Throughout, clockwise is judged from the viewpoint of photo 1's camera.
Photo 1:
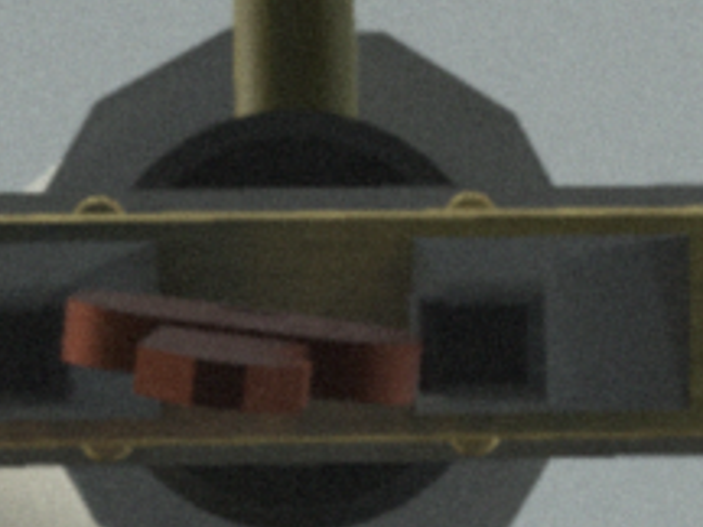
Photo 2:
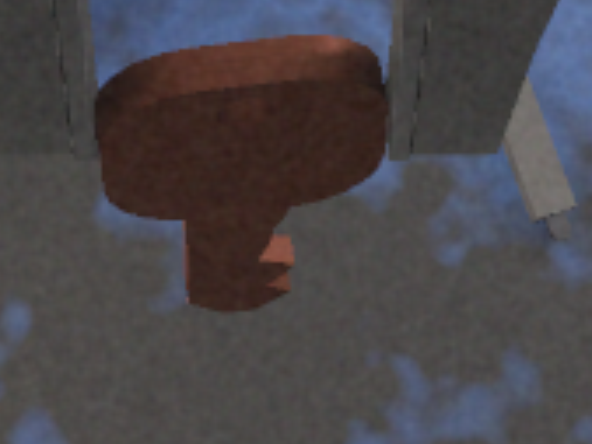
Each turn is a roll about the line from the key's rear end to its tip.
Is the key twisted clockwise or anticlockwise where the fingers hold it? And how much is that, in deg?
8 deg clockwise
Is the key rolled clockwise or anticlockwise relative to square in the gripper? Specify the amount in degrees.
8 deg clockwise
